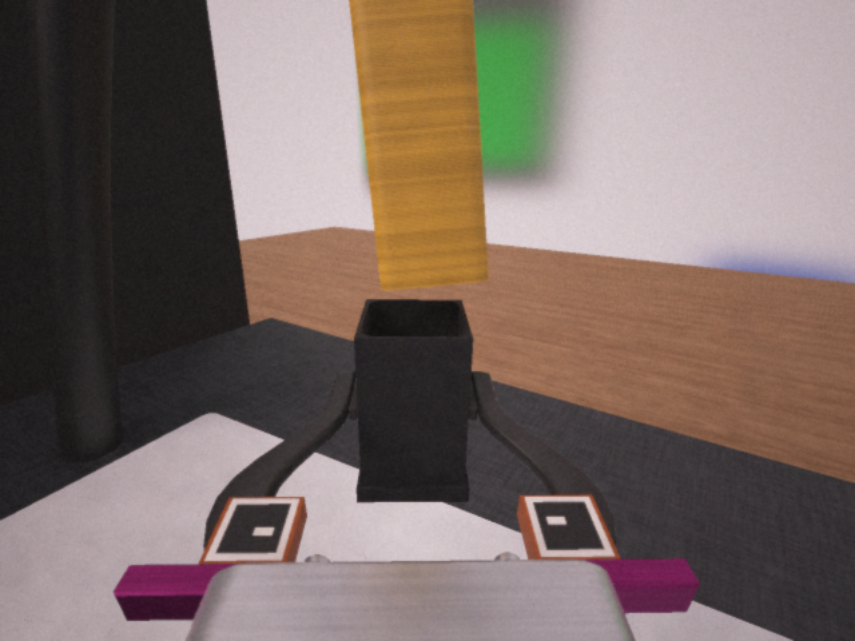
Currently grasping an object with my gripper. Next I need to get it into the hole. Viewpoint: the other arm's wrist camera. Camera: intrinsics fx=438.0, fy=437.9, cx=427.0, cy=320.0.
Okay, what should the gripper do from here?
Swing the object's tail end 6° right and 9° toward the camera, pivoting on its tip. Shift the object 6 mm left and 1 mm away from the camera. Then slide it straight in.

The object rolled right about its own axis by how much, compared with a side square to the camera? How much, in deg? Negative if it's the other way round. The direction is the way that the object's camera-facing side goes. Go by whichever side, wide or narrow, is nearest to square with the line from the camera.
2

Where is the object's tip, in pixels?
[432, 279]

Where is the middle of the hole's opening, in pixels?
[414, 316]

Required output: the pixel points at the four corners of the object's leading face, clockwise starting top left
[385, 278], [475, 270], [491, 281], [379, 291]

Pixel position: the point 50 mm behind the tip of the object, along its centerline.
[418, 103]

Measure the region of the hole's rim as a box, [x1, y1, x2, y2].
[359, 300, 468, 336]

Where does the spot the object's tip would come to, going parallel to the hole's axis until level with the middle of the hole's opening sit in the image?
[432, 318]
